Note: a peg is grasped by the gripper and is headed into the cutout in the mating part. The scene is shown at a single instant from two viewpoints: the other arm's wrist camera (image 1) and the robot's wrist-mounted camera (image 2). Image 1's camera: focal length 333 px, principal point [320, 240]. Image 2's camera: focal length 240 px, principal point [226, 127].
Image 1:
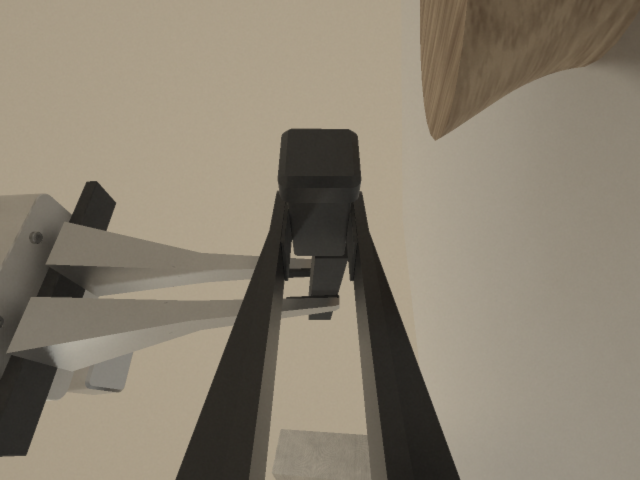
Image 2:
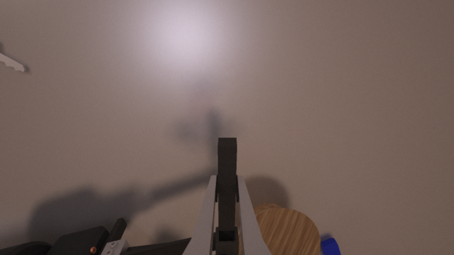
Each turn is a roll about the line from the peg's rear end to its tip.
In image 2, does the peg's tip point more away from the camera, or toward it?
Away
